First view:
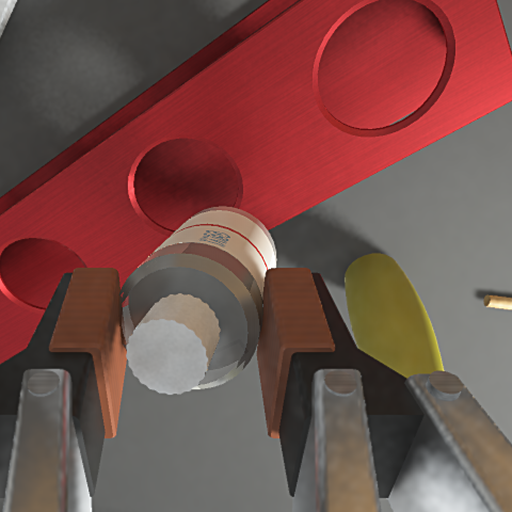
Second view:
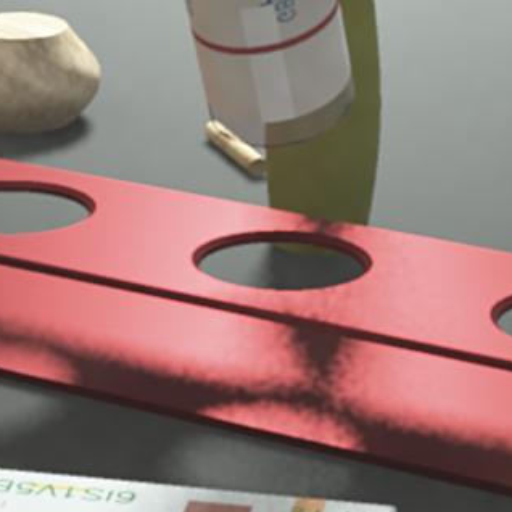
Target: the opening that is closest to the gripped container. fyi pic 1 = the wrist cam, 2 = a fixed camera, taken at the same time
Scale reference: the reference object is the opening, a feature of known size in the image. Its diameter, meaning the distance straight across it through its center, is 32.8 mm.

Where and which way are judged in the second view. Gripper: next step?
Tilt the gripped container's back end 11° right and 17° farther from the camera, pivoting on its leading end. Shift the gripped container 14 mm closer to the camera. Then push it straight in.

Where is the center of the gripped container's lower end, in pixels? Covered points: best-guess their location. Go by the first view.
[224, 256]

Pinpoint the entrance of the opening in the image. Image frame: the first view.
[185, 190]

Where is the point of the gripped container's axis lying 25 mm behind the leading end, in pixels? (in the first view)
[207, 286]

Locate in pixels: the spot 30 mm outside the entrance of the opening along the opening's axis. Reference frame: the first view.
[178, 244]

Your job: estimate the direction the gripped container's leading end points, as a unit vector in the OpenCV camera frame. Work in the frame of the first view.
[0.22, -0.36, 0.91]

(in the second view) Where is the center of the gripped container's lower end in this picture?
[283, 111]

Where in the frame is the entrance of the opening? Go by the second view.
[281, 259]

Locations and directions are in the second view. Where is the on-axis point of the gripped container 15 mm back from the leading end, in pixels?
[271, 47]

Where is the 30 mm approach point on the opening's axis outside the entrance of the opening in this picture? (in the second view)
[286, 112]

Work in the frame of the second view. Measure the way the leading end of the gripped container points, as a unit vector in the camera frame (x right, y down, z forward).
[0.22, 0.76, 0.62]

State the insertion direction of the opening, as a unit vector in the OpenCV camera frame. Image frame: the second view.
[0.00, 0.92, 0.39]

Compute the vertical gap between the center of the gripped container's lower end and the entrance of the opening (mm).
26

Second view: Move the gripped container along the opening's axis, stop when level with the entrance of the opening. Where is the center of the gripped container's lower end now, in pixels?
[279, 236]

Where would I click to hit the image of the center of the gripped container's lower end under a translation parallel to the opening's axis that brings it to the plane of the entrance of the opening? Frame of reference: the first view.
[225, 209]
